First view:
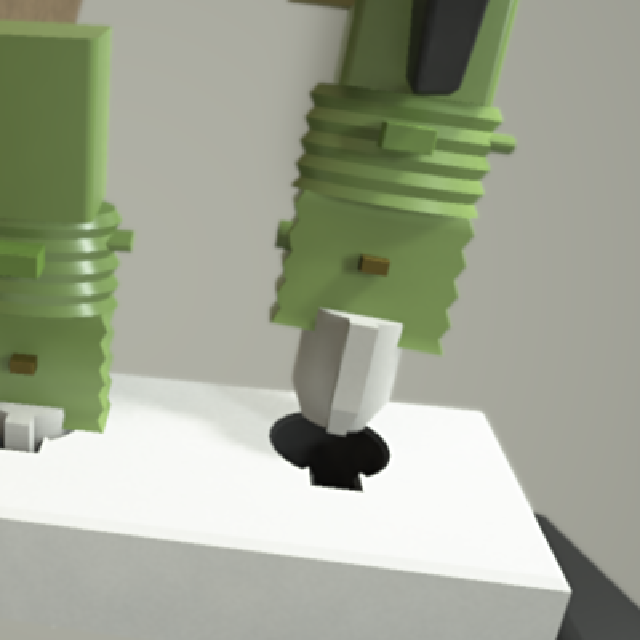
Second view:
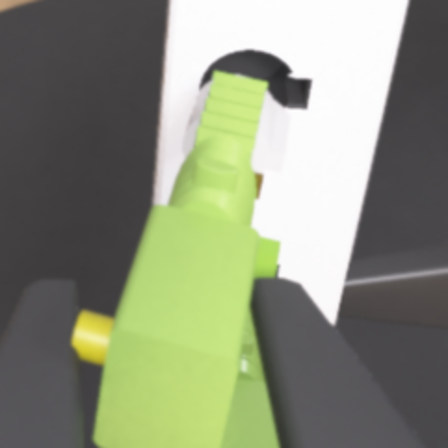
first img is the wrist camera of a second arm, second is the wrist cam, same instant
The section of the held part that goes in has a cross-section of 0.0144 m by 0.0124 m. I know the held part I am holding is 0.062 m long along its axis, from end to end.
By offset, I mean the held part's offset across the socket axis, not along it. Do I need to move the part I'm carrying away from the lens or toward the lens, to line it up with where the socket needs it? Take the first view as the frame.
I need to move it toward the lens.

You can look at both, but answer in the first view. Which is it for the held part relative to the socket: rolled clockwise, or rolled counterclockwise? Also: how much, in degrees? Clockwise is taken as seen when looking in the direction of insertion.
clockwise, 4°

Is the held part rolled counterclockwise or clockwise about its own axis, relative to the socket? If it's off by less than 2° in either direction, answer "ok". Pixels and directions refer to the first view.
clockwise

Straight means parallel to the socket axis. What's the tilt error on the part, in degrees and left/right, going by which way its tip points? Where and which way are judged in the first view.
3° left

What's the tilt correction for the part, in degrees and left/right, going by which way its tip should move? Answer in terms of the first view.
3° right

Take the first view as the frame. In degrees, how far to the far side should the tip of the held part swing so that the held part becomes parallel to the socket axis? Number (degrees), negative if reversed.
+11

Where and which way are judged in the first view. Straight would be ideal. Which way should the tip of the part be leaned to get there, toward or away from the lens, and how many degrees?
Away from the lens, 11°
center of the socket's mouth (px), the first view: x=329, y=443
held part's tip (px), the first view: x=332, y=417
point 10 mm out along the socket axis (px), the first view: x=340, y=376
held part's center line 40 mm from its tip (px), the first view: x=403, y=109
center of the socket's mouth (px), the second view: x=248, y=89
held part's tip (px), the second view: x=238, y=98
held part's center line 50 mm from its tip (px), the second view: x=183, y=320
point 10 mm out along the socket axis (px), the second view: x=251, y=128
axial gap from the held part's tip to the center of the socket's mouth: 3 mm
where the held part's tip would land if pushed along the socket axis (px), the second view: x=237, y=88
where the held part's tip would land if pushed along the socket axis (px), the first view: x=329, y=436
